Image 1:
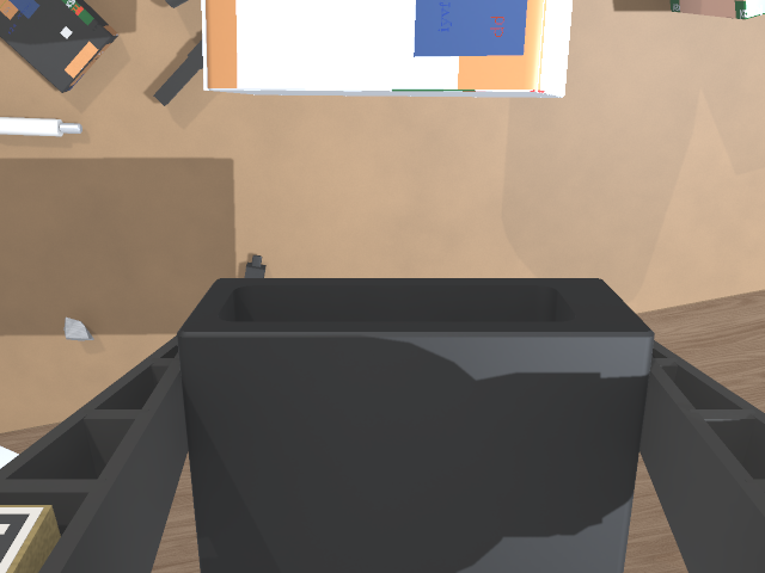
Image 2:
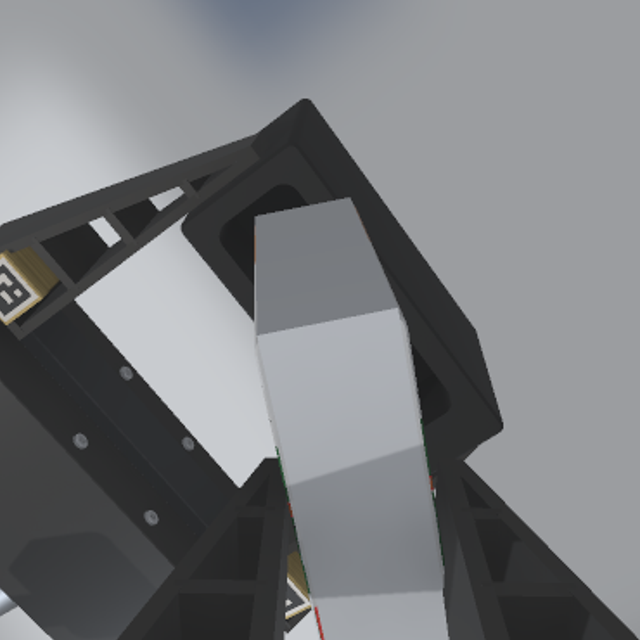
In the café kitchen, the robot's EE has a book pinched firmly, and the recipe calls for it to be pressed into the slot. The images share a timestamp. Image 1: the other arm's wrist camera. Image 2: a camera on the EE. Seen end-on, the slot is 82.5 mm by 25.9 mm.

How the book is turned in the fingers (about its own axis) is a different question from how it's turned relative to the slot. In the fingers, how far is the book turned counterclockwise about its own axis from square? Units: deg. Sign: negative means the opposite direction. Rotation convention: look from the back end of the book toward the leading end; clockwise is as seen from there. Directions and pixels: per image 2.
11

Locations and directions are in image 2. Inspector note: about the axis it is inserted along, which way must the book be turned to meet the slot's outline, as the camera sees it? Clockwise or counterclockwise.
counterclockwise

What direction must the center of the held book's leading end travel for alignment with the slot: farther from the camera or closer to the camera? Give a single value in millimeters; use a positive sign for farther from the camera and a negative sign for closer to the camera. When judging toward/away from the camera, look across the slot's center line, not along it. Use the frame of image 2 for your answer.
5.4

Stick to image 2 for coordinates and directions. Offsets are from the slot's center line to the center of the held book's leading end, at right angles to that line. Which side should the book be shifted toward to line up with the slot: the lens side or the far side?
the far side

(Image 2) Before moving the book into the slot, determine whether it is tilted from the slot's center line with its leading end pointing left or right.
Left

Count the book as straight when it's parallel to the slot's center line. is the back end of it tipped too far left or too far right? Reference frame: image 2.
right

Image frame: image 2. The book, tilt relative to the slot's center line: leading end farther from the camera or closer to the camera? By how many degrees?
Farther, 2°

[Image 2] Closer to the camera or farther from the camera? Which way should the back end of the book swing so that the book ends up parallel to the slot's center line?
Farther

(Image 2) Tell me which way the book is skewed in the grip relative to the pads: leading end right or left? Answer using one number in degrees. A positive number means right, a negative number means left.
-4
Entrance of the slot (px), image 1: (396, 302)
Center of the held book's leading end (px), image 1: (376, 93)
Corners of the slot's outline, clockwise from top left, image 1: (236, 285), (554, 285), (580, 321), (213, 321)
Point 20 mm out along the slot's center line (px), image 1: (396, 221)
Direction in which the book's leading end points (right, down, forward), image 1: [-0.03, 0.97, 0.22]
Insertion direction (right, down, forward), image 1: [0.00, 0.95, 0.31]
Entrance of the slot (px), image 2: (339, 322)
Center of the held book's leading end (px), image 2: (334, 371)
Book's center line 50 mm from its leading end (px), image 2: (353, 465)
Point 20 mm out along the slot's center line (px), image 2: (338, 348)
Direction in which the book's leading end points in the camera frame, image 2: [-0.05, -0.40, 0.92]
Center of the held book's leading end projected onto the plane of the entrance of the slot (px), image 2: (338, 303)
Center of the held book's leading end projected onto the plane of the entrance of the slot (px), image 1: (377, 298)

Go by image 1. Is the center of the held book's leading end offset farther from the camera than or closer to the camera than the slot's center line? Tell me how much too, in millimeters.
Farther, 2.9 mm

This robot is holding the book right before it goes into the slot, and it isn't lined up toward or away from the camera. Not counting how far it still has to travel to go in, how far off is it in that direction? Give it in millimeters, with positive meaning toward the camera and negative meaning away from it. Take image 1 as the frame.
-2.9 mm

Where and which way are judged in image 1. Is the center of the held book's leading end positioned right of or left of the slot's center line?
Left
